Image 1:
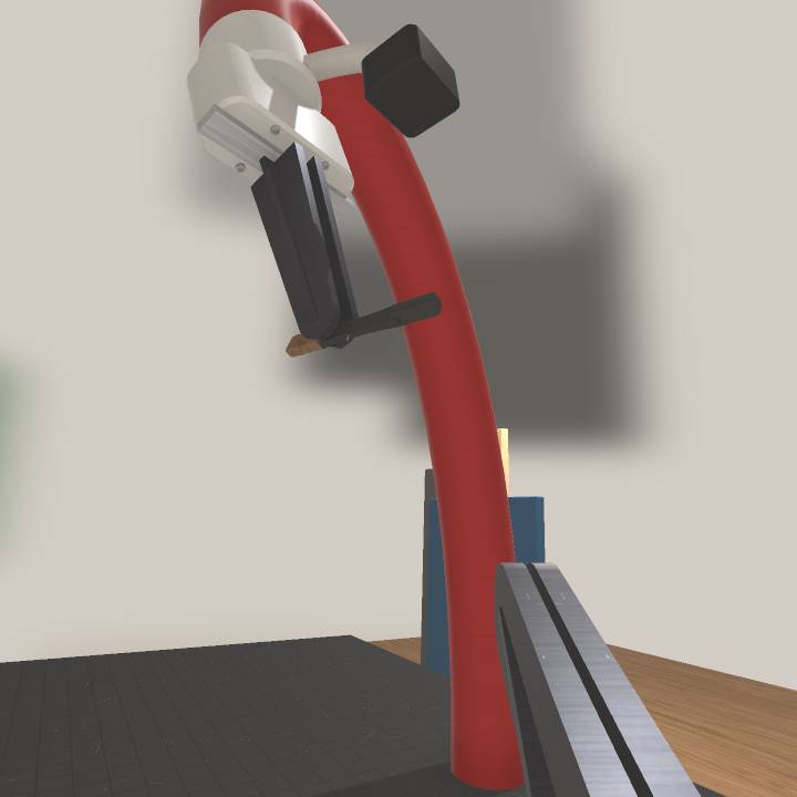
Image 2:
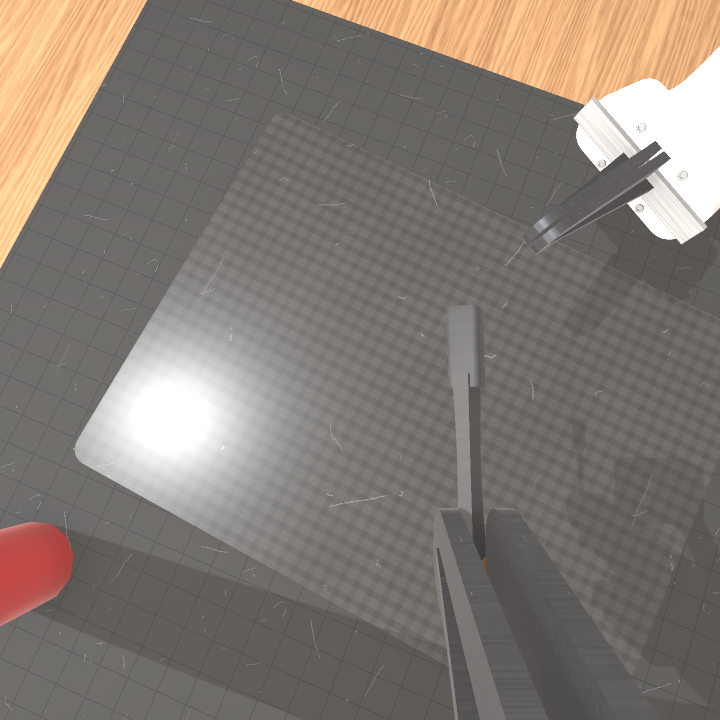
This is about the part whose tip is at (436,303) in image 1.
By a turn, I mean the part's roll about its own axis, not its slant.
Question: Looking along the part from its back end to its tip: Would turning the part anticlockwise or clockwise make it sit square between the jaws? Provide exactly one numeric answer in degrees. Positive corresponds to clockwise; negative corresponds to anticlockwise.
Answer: 28

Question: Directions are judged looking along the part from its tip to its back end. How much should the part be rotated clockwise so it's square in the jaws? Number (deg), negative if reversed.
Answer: -28

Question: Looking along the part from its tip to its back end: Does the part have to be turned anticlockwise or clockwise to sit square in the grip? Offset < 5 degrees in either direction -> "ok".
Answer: anticlockwise

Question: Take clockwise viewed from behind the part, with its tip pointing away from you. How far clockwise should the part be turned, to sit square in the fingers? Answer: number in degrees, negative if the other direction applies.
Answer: 28
